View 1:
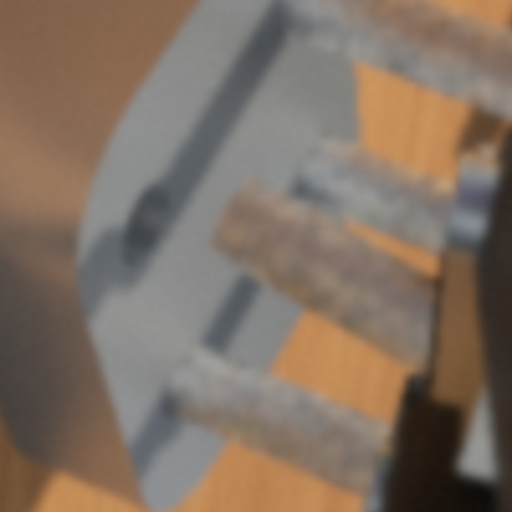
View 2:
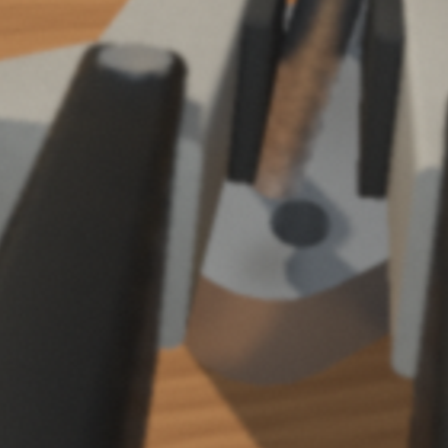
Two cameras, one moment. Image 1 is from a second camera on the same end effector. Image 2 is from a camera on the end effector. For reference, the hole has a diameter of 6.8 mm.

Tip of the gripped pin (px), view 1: (236,215)
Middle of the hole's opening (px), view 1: (146,222)
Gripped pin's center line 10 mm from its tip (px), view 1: (353,283)
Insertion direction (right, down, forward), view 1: [-0.91, -0.37, 0.18]
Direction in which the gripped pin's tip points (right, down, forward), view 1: [-0.86, -0.50, 0.12]
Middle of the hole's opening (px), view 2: (300,223)
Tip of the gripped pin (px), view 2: (275,175)
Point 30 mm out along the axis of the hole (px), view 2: (325,2)
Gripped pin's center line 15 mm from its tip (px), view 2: (307,69)
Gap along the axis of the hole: 6.8 mm
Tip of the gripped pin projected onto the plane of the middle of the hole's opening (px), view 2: (270,221)
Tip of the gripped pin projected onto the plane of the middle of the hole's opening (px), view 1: (153,182)
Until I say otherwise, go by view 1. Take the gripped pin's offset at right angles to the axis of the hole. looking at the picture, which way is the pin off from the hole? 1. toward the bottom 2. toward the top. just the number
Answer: 2
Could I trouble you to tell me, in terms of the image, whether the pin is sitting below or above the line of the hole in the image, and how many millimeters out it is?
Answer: Above, 2.9 mm
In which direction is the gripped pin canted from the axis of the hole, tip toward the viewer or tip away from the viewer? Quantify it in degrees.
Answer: 3° toward
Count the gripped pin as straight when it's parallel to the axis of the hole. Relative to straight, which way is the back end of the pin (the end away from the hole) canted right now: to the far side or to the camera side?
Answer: Far side
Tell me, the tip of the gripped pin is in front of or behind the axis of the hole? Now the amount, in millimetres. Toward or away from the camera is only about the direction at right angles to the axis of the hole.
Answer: 1.5 mm in front
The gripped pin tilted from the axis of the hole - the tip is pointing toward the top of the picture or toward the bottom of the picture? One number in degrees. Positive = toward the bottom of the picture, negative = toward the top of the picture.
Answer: -8
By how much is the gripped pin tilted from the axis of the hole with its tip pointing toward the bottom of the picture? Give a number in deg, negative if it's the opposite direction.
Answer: -8
